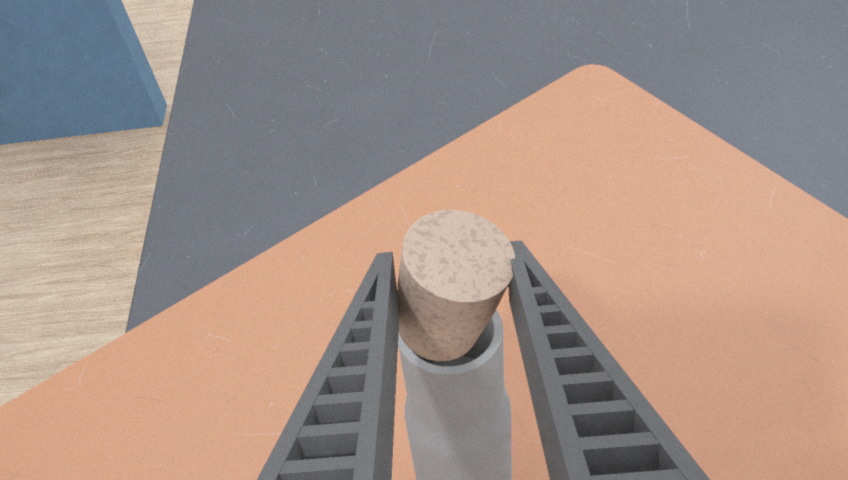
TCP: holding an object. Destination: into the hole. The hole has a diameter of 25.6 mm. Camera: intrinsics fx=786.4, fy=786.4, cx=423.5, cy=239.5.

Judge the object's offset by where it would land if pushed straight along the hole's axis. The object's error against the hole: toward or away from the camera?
Toward
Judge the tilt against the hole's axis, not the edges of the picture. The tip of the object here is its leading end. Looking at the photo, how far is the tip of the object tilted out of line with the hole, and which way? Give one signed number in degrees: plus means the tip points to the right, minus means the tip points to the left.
-13°
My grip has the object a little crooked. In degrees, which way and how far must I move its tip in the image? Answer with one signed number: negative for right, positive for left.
-13°
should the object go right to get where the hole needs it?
yes
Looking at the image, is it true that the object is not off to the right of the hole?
Yes
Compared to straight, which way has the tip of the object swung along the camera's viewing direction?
Away from the camera
